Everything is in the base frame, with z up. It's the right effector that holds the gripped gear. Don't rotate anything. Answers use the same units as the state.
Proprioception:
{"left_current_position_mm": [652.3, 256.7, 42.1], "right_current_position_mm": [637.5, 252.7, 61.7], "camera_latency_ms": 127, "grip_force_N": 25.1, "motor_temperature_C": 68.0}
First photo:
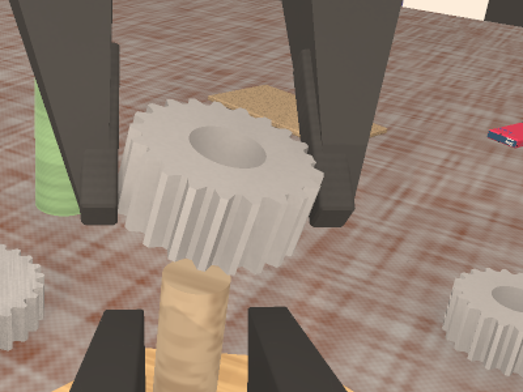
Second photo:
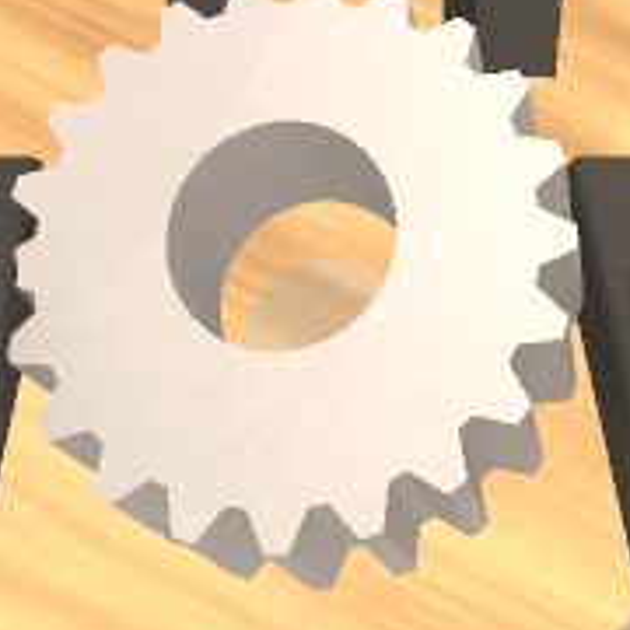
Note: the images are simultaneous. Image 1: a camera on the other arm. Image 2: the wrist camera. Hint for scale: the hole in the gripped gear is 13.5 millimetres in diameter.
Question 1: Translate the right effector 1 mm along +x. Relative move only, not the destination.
[1.0, 0.0, 0.0]
